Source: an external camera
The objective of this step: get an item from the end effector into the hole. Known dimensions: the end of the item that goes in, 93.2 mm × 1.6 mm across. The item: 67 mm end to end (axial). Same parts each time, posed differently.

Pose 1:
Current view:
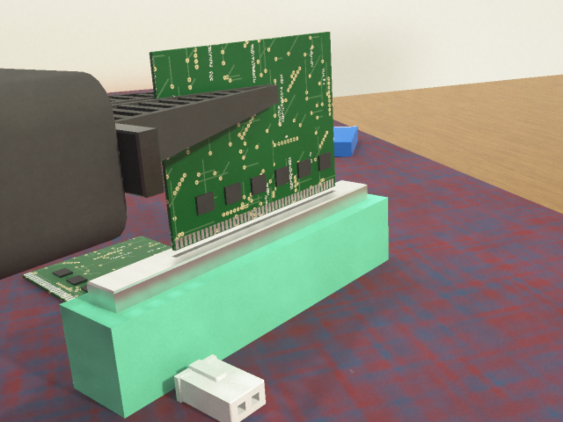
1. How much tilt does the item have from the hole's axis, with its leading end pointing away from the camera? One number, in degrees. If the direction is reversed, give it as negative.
0
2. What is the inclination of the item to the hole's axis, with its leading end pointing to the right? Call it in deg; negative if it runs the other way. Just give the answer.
0
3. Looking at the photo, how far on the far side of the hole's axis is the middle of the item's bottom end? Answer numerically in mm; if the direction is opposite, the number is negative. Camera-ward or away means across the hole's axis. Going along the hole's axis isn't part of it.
0.1
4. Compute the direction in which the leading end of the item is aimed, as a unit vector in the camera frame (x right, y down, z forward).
[0.05, 0.95, 0.30]
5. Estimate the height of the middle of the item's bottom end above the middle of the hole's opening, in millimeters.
2.1

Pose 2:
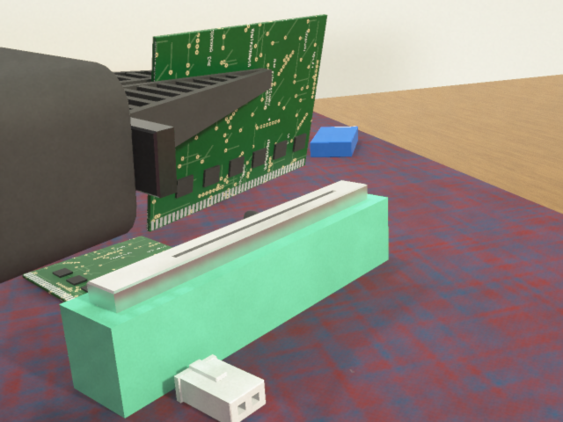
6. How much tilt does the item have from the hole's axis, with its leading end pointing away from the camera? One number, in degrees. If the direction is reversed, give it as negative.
10
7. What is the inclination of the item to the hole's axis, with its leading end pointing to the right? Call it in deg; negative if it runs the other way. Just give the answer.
-10
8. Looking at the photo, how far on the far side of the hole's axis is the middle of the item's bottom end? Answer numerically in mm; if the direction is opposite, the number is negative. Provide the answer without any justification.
5.0
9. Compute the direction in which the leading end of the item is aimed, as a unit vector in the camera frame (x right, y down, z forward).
[-0.13, 0.88, 0.45]
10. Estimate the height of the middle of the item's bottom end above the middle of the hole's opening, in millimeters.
10.0

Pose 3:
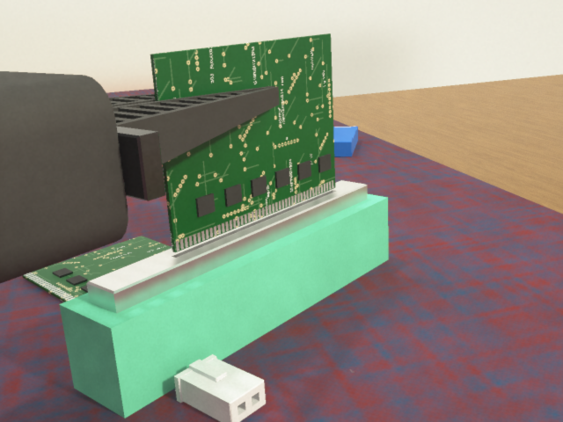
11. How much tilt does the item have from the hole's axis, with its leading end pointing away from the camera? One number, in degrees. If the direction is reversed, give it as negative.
0
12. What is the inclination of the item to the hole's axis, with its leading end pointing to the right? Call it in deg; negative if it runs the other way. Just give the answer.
0
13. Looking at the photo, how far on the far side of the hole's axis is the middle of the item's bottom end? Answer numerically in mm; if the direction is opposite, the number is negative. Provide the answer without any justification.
0.3
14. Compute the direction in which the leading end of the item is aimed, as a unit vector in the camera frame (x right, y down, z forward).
[0.05, 0.95, 0.30]
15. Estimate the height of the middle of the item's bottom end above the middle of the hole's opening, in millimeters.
1.3

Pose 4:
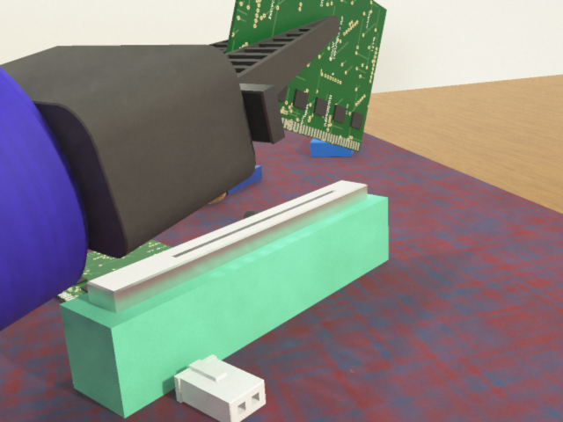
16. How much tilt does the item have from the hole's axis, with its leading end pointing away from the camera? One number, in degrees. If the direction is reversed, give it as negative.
-16
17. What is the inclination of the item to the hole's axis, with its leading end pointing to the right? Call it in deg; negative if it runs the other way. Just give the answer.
-14
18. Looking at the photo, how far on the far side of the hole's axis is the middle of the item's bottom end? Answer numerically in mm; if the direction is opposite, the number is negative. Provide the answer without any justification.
17.6
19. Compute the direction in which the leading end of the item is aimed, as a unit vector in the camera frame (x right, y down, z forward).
[-0.19, 0.98, 0.02]
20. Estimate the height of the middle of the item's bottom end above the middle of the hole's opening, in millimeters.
30.5

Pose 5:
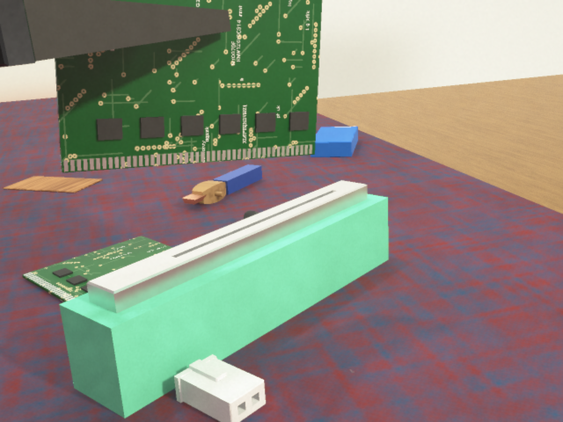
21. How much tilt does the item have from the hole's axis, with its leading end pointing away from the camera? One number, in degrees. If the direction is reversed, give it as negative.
-1
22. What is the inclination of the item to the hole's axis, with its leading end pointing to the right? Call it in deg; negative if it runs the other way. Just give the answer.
-5
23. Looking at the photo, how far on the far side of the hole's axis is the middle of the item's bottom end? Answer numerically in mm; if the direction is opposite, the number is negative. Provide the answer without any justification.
-21.1
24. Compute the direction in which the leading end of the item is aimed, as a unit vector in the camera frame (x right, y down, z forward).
[-0.04, 0.96, 0.27]
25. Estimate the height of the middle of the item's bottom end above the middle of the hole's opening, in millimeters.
30.0

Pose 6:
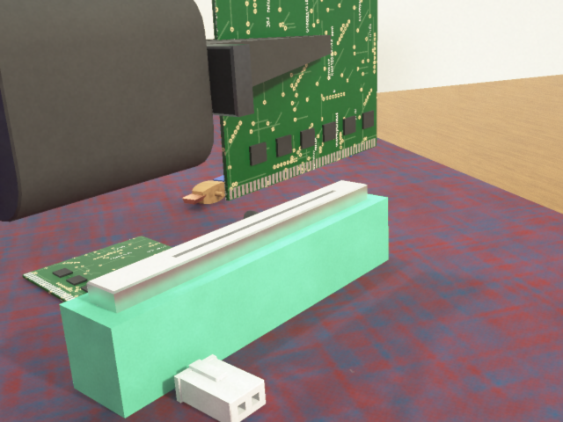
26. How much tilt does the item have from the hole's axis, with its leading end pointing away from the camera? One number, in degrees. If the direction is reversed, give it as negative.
1
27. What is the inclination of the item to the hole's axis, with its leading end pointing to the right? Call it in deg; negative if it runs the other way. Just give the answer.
-1
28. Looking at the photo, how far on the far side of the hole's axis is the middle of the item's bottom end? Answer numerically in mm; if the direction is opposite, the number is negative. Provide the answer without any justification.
0.6
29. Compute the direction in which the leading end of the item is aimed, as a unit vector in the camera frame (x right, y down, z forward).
[0.03, 0.95, 0.32]
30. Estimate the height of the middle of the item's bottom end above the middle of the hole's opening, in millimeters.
19.0

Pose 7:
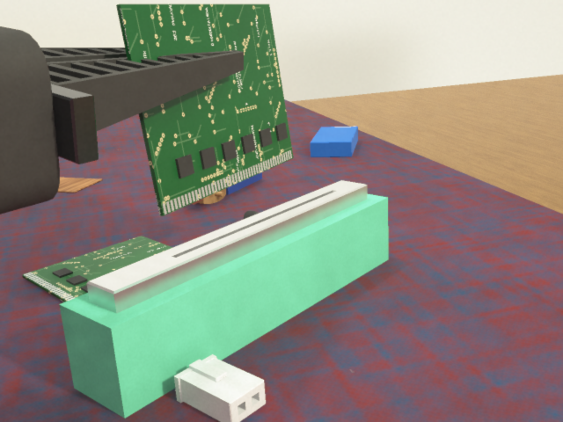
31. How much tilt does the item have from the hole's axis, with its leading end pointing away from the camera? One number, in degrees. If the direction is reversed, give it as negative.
-5
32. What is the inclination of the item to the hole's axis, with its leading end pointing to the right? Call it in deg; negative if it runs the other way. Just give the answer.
5
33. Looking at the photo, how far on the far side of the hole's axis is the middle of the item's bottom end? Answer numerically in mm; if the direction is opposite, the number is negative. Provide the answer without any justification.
-1.2
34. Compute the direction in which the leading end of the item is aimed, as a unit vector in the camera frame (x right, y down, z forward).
[0.16, 0.96, 0.22]
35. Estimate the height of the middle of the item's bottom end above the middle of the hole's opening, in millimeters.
16.2

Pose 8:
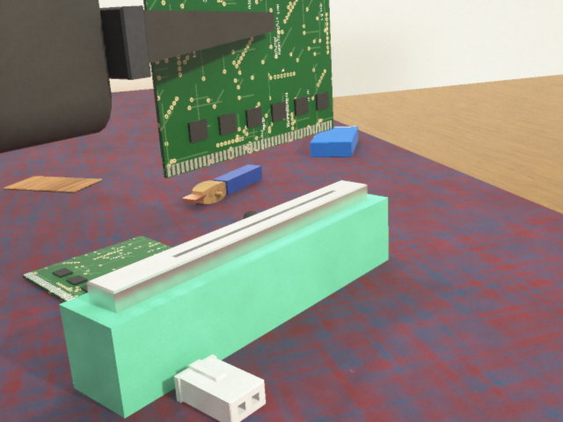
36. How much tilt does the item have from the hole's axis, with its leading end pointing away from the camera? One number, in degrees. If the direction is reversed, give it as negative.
0
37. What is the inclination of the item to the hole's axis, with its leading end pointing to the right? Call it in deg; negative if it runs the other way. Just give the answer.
0
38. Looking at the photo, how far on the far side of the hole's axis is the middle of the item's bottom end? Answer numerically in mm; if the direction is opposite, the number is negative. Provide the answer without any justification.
0.0
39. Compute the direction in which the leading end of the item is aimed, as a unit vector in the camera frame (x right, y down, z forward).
[0.05, 0.95, 0.30]
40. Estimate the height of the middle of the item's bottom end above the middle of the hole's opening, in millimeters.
28.2
